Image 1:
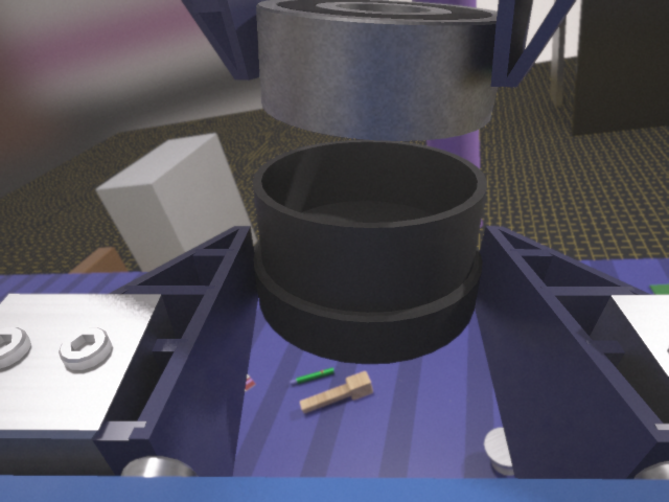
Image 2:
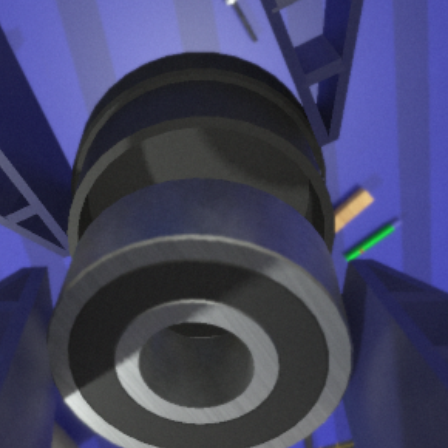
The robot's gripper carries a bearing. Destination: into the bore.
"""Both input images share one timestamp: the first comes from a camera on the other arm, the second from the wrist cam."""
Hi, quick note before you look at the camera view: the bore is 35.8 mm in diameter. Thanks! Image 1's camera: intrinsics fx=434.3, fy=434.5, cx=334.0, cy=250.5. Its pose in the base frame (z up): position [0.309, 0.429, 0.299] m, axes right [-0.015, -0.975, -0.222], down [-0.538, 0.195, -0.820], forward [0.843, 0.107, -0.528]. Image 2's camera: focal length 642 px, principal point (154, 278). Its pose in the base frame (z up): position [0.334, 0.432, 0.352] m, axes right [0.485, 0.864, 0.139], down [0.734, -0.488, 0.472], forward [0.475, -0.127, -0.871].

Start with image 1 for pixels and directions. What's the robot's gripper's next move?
Swing the bearing's rear end 3° left, pivoting on its leading end. Shift the bearing 0.9 mm left and 1.3 mm toward the camera. Then guide it straight in.
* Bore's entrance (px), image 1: (367, 173)
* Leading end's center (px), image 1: (374, 102)
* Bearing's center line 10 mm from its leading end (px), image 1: (380, 32)
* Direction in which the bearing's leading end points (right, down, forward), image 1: [-0.04, 0.83, 0.55]
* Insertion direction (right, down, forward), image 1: [0.02, 0.86, 0.52]
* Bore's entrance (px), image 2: (200, 243)
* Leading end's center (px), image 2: (200, 299)
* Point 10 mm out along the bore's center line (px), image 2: (202, 284)
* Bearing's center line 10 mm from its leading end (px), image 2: (197, 349)
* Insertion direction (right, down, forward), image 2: [0.03, -0.58, 0.81]
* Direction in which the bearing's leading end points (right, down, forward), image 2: [0.10, -0.57, 0.82]
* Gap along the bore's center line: 11.4 mm
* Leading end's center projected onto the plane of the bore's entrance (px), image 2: (197, 252)
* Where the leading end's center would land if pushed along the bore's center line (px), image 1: (372, 171)
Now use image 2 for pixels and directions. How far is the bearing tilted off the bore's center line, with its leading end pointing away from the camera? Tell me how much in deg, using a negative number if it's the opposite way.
1
